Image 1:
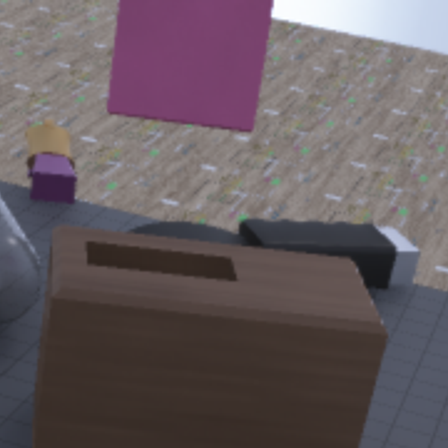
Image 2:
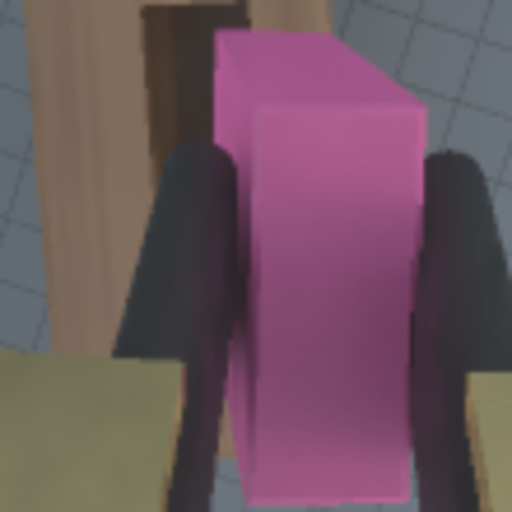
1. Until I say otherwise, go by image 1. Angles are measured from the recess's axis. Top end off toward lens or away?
away
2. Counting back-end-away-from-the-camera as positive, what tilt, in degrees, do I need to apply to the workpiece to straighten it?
-7 degrees
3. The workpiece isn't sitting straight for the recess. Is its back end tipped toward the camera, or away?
Away
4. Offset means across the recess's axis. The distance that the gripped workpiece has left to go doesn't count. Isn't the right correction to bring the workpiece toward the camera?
Yes
